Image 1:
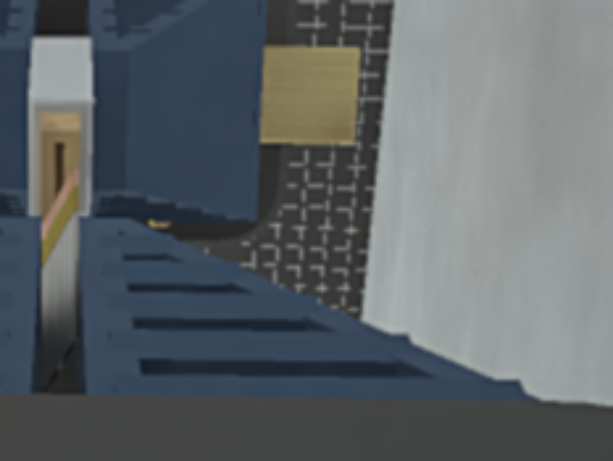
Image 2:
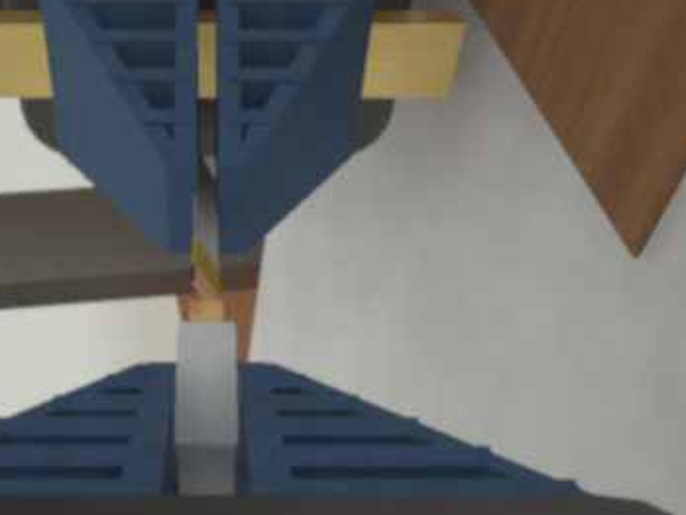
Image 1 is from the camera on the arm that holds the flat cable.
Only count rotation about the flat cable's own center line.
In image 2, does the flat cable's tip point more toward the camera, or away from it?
Toward

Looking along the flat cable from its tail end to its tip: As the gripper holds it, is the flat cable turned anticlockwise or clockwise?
Clockwise

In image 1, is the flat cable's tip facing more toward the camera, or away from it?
Away

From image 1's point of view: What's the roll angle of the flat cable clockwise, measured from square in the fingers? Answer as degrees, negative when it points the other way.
25
